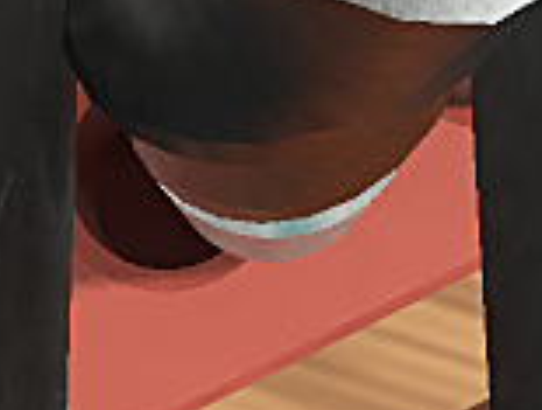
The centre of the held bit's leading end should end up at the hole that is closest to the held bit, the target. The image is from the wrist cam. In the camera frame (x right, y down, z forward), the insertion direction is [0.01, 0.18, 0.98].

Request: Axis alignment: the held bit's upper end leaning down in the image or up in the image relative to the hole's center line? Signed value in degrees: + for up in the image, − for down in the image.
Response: -1
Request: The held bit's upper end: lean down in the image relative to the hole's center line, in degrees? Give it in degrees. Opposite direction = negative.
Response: 1
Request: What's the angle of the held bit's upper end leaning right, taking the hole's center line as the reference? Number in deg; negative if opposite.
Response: 0
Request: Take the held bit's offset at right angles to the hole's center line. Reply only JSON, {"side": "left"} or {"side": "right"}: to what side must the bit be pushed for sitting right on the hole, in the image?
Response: {"side": "left"}
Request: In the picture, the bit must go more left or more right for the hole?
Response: More left
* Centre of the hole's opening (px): (165, 166)
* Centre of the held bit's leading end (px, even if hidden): (272, 158)
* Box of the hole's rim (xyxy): [64, 66, 266, 269]
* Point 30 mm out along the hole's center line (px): (133, 113)
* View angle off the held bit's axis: 4°
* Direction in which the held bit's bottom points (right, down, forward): [0.01, 0.17, 0.99]
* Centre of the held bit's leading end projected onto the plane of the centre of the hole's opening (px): (272, 169)
